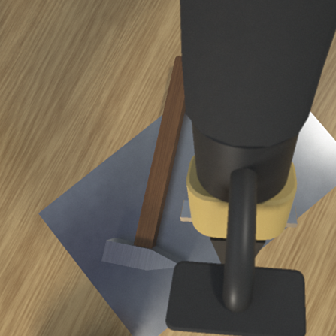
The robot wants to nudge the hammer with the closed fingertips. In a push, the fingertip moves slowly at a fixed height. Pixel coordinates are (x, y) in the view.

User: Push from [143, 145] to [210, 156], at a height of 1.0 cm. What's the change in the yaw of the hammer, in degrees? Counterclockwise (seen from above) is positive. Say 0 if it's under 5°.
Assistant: -30

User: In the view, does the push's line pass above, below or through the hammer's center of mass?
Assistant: Above it
